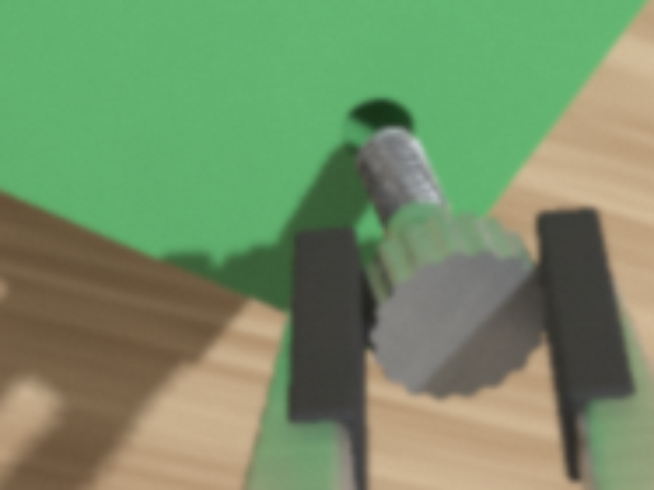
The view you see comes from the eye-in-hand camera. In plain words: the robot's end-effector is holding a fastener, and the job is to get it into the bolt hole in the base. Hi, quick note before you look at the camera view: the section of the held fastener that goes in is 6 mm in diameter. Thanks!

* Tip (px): [388, 157]
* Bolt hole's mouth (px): [378, 130]
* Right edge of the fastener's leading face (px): [420, 148]
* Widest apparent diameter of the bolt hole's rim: 74 px
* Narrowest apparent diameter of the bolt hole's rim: 64 px
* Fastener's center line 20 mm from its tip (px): [447, 292]
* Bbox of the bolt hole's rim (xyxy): [341, 98, 414, 162]
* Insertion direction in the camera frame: [-0.12, -0.58, 0.81]
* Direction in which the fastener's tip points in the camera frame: [-0.24, -0.59, 0.77]
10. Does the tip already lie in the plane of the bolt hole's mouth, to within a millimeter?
No
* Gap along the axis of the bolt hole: 3.8 mm
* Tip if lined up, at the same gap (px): [382, 152]
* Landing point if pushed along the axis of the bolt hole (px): [384, 135]
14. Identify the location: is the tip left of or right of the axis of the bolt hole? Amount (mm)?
Right, 0.5 mm
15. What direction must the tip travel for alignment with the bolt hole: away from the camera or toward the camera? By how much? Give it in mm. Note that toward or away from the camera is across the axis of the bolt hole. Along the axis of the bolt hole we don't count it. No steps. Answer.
Toward, 0.6 mm
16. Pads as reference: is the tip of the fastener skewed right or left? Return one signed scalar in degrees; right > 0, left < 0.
-12.0
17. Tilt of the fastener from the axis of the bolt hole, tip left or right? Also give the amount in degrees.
Left, 6.6°
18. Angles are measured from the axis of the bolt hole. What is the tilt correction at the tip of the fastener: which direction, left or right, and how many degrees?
Right, 6.6°
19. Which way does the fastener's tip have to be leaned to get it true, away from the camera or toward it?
Away
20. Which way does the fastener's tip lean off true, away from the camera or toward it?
Toward
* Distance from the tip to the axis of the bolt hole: 0.7 mm
